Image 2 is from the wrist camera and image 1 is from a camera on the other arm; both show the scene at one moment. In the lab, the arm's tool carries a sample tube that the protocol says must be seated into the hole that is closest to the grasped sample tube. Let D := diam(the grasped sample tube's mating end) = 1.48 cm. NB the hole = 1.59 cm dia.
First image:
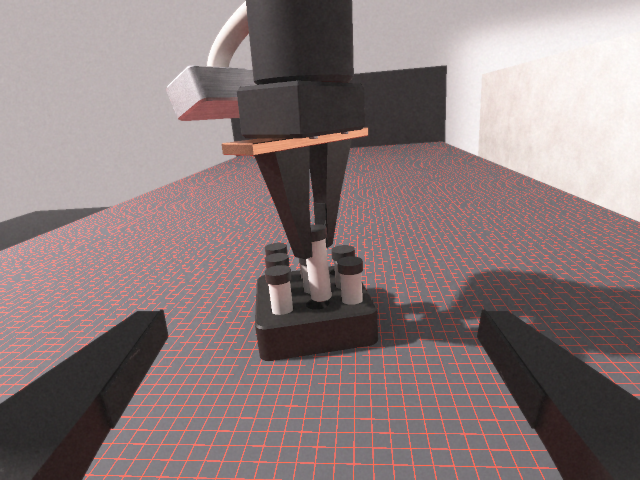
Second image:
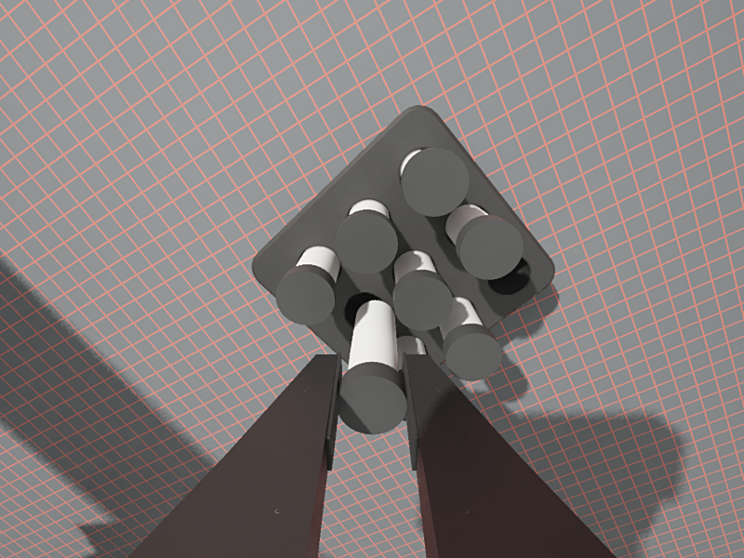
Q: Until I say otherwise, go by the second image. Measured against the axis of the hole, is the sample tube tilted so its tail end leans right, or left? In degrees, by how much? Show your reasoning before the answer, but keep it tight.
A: Leading end at (375, 317)
50 mm back along its center line: (371, 400)
If it were straight, that would be at (374, 405)
The difference has a component of 3.0 px left
At about 3.88 px/mm, that's 3.0 / 3.88 = 0.8 mm
Its tail end leans asin(0.8 / 50) = 1° that way, so its leading end points right
=> left, 1°
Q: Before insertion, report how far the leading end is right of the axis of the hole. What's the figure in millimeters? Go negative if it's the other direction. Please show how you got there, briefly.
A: Leading end at (375, 317), hole at (365, 312)
Gap along the axis ≈ 2.9 mm
Pushed straight in, it lands at (375, 313)
Its miss has a component of 10.7 px right
Scale that way ≈ 2.57 px/mm
Offset = 10.7 / 2.57 = 4.2 mm
=> 4.2
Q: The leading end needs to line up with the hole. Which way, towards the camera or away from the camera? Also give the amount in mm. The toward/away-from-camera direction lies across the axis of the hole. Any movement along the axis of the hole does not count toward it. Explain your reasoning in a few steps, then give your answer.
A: The second image: leading end at (375, 317), hole at (365, 312)
The first image: leading end at (321, 297), hole at (317, 303)
Let g be the gap along the axis, d the offset away from the second image's camera, and s the offset to the right in the second image
s ≈ 4.2 mm
In the second image it looks 1.7 mm out along the axis: 0.44 g + 0.9 d - 0.03 s = 1.7
In the first image it looks 3.9 mm out along the axis: 0.88 g - 0.3 d + 0.36 s = 3.9
Solving: g = 2.9 mm, d = 0.6 mm
=> towards, 0.6 mm
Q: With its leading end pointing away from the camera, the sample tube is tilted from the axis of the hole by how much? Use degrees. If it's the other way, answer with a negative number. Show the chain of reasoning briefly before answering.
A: If it were straight, the sample tube would be seen about 27° from end-on
It's seen about 25° from end-on
Its tail end leans 27 - 25 = 2° towards the camera, so its leading end points away from the camera
=> 2
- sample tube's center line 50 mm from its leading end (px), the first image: (313, 231)
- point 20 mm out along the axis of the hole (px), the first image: (315, 277)
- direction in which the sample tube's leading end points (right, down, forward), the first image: [0.11, 0.95, 0.31]
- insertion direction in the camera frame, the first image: [0.08, 0.95, 0.31]
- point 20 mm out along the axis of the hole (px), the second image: (363, 338)
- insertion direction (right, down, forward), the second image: [0.01, -0.36, 0.93]
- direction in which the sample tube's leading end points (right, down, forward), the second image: [0.03, -0.33, 0.94]
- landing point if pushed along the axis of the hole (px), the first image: (321, 301)
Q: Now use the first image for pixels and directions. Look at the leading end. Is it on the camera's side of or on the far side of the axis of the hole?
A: far side
